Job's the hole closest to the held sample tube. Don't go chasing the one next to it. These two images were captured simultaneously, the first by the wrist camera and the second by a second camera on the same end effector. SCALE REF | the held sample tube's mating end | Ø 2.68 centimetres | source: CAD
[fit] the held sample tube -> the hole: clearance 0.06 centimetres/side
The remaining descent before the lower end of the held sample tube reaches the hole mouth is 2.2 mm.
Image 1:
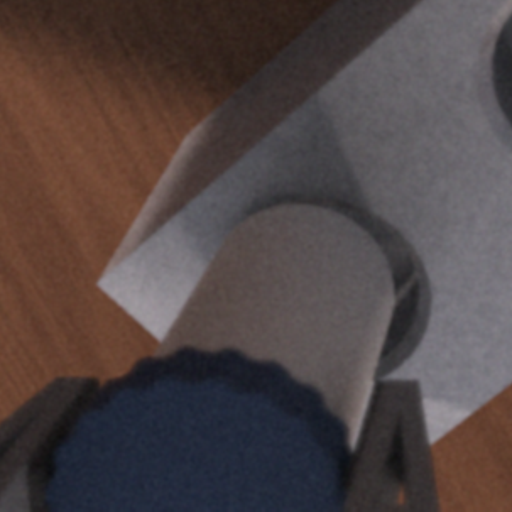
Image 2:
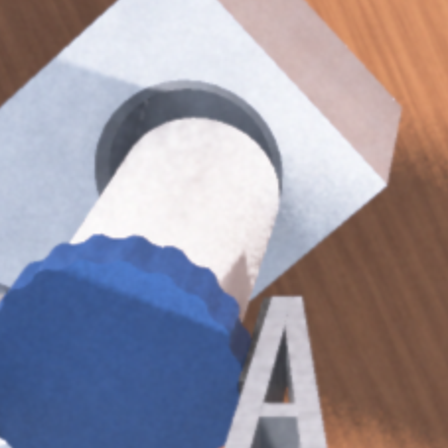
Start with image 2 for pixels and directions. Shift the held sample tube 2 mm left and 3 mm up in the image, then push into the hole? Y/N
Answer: No. Tilt the held sample tube's rear end 5 deg up in the image, pivoting on its leading end. Then make that move, and guide it straight in.
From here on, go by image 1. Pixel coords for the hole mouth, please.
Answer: (323, 296)
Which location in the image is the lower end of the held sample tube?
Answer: (303, 288)
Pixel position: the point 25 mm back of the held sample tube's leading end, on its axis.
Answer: (267, 367)
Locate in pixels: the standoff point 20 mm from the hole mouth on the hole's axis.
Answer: (298, 371)
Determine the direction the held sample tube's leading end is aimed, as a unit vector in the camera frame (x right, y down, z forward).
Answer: [0.04, -0.27, 0.96]
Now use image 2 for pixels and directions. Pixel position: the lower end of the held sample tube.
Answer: (200, 191)
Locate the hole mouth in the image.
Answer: (188, 172)
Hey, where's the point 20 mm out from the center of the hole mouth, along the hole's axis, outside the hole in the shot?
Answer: (161, 209)
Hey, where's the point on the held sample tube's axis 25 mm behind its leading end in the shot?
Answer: (168, 256)
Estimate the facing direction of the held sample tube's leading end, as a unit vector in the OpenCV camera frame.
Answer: [0.04, -0.27, 0.96]
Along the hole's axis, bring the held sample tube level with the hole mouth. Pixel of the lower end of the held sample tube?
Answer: (202, 187)
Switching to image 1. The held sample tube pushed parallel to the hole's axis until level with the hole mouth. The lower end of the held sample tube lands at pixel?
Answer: (305, 280)
